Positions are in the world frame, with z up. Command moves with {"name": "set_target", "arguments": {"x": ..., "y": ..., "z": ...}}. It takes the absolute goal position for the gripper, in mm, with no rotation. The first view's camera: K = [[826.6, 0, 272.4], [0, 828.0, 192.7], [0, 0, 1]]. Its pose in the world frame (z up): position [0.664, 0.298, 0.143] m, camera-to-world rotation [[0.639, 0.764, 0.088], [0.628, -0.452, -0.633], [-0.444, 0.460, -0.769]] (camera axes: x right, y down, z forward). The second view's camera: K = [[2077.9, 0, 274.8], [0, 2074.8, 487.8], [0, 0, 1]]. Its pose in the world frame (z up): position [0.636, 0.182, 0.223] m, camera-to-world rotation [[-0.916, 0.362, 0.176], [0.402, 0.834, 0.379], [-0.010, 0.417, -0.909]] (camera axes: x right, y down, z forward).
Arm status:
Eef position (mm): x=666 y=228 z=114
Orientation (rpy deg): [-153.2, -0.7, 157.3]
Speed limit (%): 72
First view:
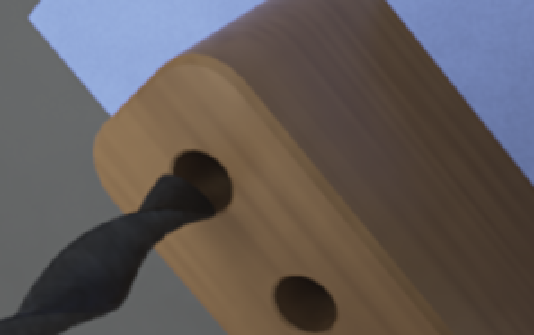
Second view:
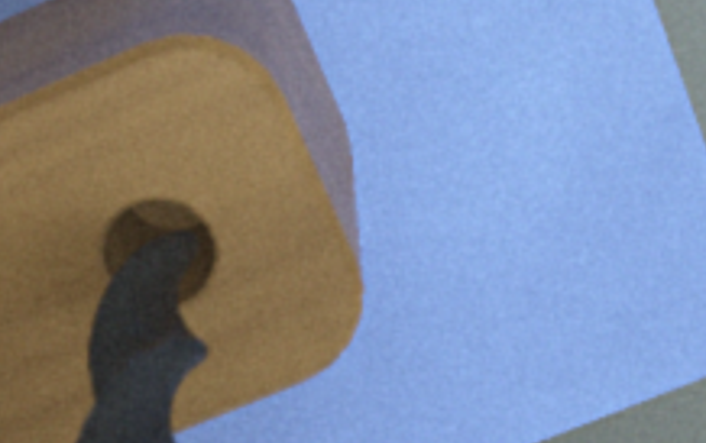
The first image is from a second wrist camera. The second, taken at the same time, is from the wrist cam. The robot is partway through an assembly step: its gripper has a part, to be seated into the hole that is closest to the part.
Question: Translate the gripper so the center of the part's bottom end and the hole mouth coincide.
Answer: {"name": "set_target", "arguments": {"x": 666, "y": 228, "z": 111}}
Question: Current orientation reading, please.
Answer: [-153.2, -0.7, 157.3]
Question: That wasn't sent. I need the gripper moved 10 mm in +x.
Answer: {"name": "set_target", "arguments": {"x": 676, "y": 228, "z": 114}}
